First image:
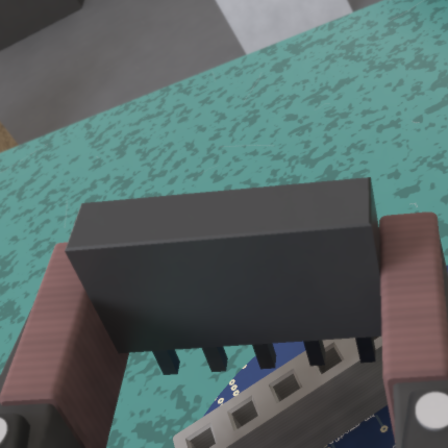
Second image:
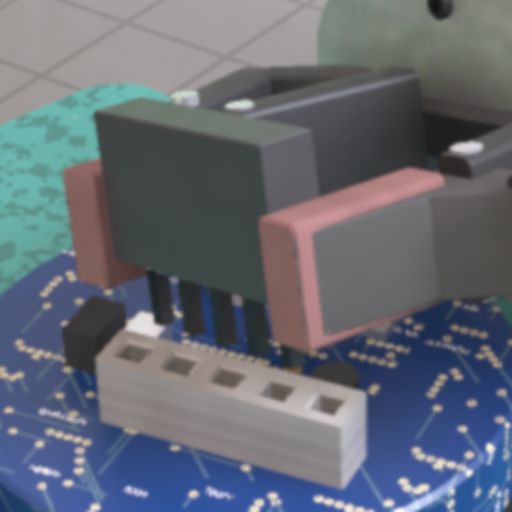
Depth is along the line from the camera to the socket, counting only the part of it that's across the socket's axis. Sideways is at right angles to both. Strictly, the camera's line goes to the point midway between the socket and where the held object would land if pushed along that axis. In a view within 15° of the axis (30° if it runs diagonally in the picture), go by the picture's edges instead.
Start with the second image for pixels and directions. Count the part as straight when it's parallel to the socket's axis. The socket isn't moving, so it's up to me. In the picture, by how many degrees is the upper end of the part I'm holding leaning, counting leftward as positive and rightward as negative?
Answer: 5°

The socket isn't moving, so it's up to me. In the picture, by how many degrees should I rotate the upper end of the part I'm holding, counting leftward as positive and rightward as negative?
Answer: -5°

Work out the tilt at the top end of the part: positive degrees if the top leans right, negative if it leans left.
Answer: -5°

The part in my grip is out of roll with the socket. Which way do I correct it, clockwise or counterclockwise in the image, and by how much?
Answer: Counterclockwise, by 26°.

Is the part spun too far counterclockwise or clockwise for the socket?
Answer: Clockwise

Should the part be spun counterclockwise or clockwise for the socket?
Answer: Counterclockwise

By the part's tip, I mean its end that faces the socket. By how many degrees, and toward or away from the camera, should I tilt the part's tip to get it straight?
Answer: 17 degrees, away from the camera.

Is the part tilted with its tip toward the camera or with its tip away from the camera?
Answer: It's tilted 17° with its tip toward the camera.

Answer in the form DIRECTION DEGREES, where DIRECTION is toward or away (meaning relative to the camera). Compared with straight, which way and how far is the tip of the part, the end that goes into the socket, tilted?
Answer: toward 17
